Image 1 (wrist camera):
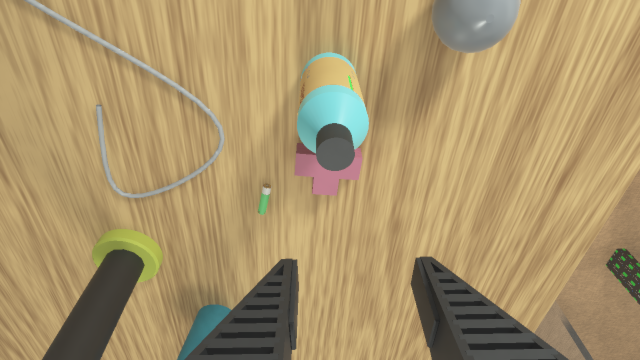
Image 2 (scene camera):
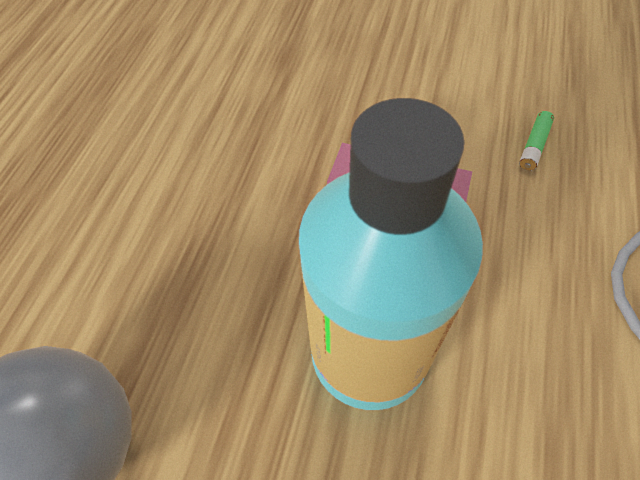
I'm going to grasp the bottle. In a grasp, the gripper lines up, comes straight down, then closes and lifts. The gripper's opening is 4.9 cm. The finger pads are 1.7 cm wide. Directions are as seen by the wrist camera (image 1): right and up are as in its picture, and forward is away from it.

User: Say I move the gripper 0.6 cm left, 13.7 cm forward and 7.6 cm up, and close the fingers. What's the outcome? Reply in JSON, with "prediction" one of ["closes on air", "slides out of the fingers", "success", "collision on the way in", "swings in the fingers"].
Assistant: {"prediction": "success"}

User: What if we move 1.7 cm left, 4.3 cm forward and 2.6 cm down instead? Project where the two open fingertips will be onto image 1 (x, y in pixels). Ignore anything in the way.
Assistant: [270, 299] and [360, 298]

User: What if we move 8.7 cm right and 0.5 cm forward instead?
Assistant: [496, 269] and [607, 267]
